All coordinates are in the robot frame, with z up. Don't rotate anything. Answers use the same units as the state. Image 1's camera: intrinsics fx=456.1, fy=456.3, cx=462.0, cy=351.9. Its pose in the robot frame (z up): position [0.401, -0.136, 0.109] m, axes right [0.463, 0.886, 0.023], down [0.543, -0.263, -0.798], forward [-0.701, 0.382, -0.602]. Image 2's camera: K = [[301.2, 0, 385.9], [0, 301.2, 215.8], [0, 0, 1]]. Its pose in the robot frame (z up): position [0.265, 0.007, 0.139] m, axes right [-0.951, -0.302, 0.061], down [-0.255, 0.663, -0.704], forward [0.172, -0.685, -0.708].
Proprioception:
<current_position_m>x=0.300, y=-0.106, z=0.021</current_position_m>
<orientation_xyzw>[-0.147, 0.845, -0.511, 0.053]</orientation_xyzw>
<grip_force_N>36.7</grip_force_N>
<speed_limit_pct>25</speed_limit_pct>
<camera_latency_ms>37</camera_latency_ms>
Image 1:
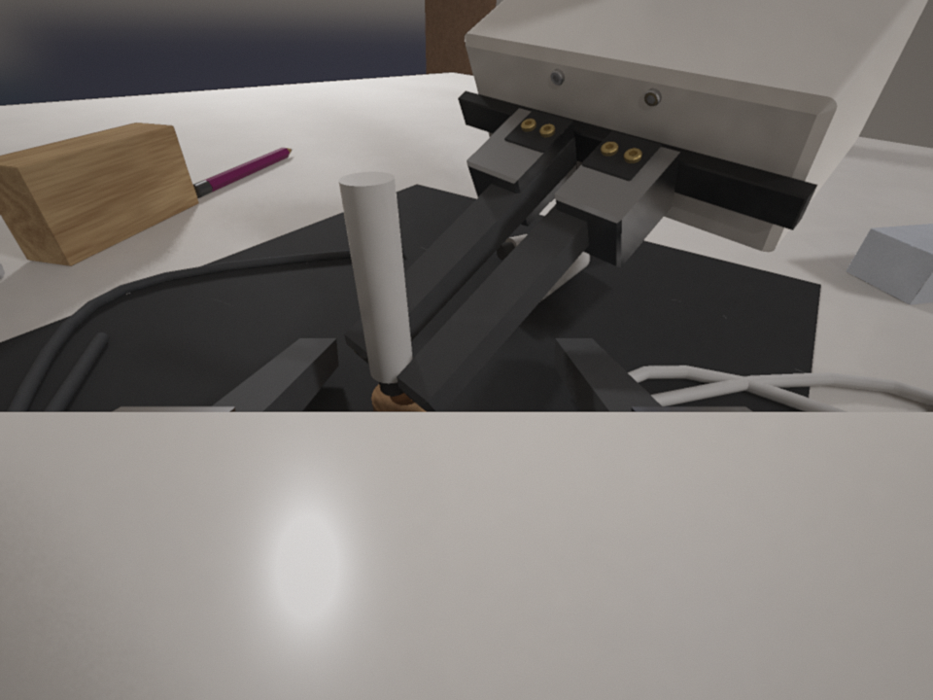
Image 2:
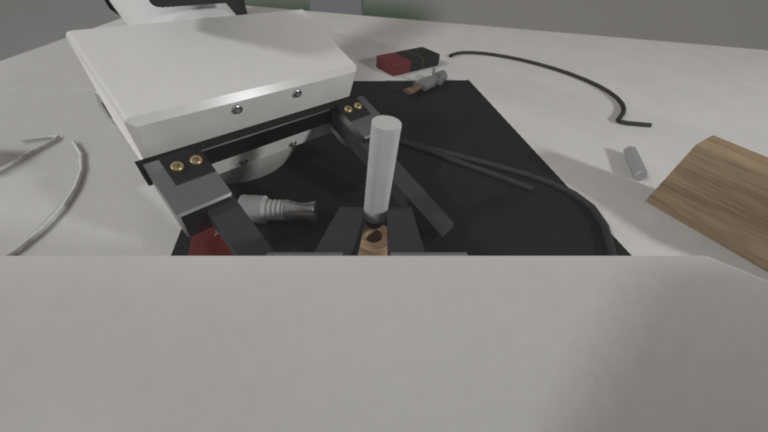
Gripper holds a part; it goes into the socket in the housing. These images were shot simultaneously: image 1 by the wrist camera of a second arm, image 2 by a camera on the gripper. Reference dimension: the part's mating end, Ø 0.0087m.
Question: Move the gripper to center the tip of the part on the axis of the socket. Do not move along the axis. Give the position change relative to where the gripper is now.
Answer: x=-0.001, y=0.004, z=0.000
